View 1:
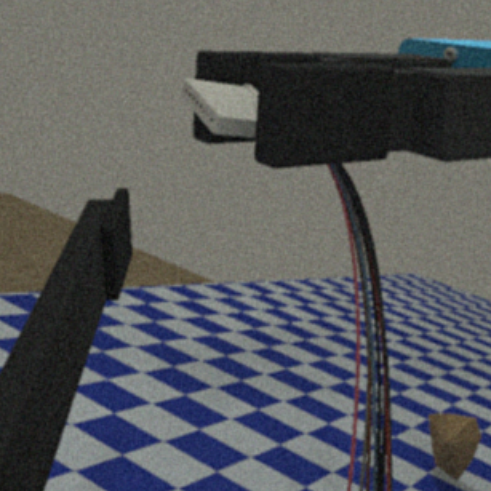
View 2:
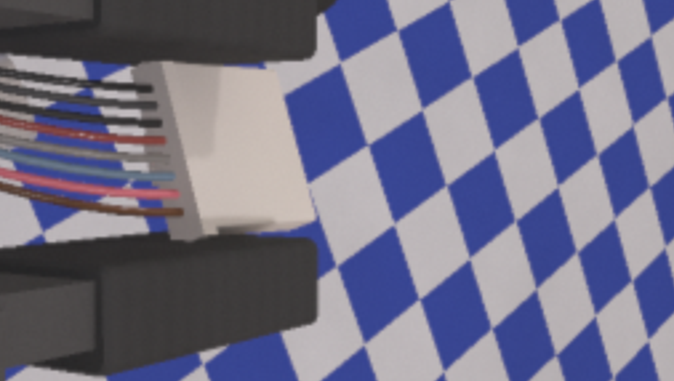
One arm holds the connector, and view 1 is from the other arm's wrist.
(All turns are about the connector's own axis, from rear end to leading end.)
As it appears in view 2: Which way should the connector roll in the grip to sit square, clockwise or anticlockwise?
Clockwise
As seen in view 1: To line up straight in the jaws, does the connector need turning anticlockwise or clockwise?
Anticlockwise
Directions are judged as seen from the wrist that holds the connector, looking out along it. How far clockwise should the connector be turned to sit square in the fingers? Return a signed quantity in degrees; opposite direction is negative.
+19
